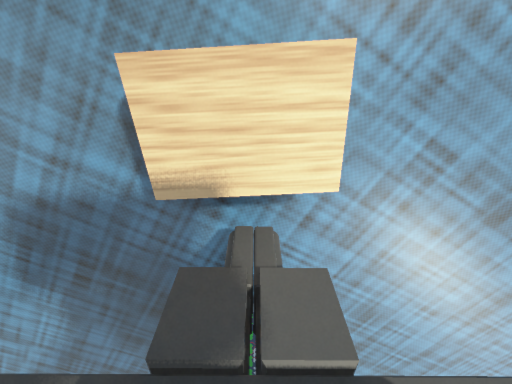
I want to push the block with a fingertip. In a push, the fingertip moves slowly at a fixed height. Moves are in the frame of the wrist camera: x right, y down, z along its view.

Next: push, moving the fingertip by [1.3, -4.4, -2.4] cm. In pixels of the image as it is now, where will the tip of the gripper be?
[297, 114]

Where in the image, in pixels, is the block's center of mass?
[242, 122]

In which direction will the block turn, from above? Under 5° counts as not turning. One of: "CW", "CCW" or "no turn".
CCW

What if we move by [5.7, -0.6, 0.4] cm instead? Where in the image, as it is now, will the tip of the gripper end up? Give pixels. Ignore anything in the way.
[394, 231]

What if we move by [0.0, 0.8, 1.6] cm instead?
[254, 257]

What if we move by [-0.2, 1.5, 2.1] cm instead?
[249, 271]
